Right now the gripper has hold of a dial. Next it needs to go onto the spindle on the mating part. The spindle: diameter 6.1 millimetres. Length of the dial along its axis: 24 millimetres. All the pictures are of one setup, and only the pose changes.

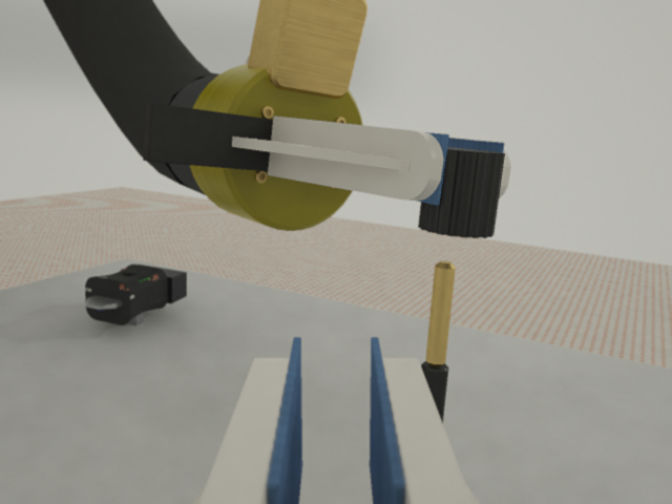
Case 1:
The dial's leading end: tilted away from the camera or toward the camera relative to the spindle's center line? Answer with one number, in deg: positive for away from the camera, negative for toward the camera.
-1
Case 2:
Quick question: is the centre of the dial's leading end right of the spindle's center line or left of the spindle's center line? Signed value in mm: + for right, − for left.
1.9
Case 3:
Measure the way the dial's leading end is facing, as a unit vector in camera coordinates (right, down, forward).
[-0.08, 0.97, 0.21]

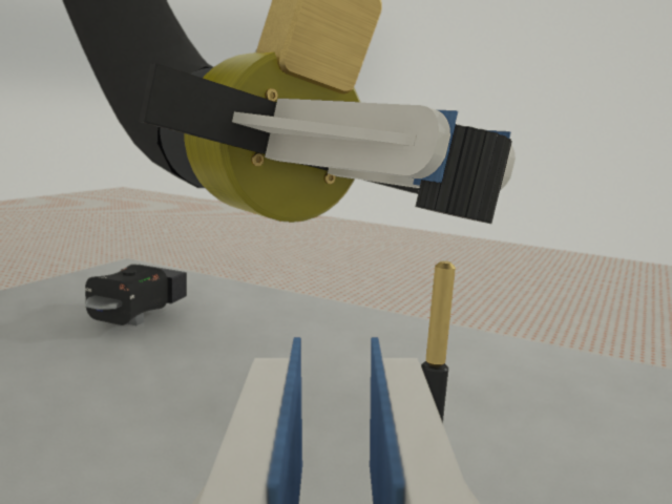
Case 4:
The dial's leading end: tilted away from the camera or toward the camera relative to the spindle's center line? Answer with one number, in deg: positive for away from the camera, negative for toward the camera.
-10
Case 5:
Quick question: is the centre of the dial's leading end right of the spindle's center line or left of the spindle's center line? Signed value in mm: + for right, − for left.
0.7
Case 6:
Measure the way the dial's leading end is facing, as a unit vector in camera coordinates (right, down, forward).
[-0.22, 0.97, 0.08]

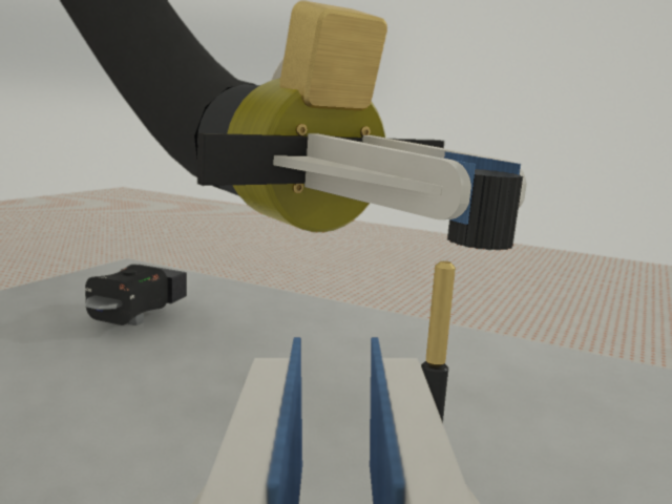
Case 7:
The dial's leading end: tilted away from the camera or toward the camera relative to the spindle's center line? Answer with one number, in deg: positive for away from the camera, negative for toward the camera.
0
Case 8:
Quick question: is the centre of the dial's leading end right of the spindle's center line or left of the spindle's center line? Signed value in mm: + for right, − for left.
9.7
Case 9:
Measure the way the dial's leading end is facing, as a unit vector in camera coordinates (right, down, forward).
[-0.08, 0.97, 0.23]
